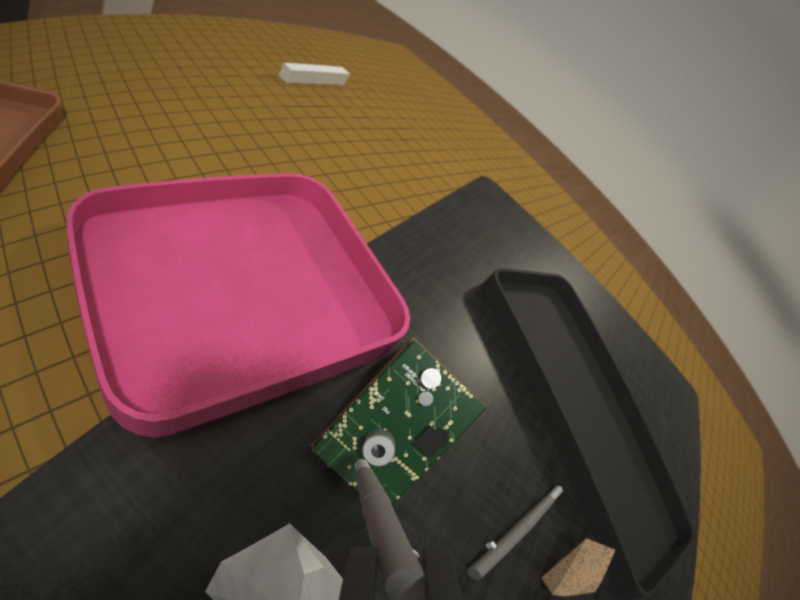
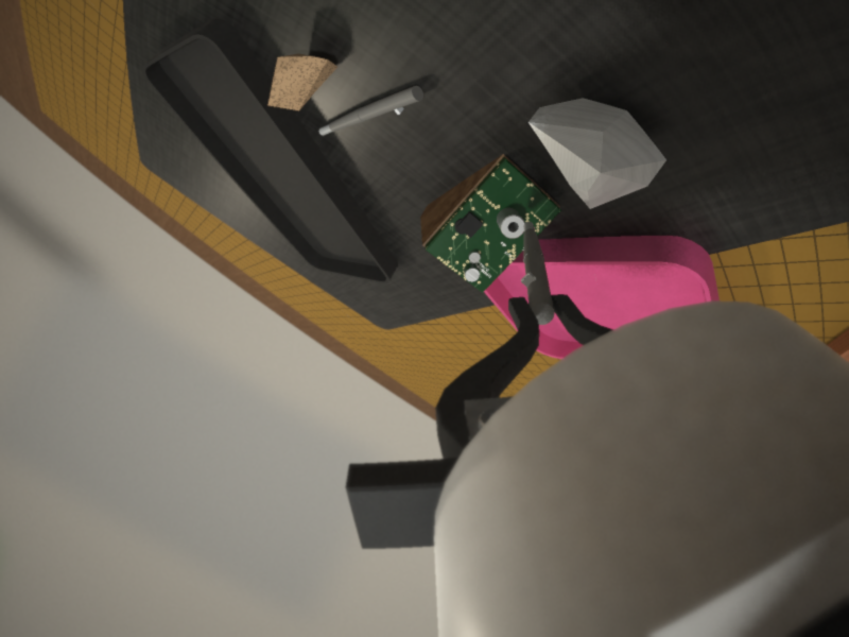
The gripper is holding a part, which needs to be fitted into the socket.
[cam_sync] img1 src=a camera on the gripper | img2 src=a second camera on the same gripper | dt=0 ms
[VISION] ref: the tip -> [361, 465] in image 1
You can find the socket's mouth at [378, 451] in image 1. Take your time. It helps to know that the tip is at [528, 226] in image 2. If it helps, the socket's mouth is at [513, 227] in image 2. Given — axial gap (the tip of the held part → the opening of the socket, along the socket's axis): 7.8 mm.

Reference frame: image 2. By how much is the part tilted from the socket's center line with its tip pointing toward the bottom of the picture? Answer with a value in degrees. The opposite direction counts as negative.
-0.6
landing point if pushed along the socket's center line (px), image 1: [363, 459]
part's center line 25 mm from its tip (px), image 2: [532, 248]
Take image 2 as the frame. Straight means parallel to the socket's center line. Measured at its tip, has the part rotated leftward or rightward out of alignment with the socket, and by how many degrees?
Rightward, 10.4°
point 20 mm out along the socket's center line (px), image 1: [375, 467]
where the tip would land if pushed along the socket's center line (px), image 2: [524, 220]
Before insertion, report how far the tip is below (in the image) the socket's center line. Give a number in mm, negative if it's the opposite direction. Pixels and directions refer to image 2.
-3.2
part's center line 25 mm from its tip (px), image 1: [370, 490]
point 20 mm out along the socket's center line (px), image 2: [523, 243]
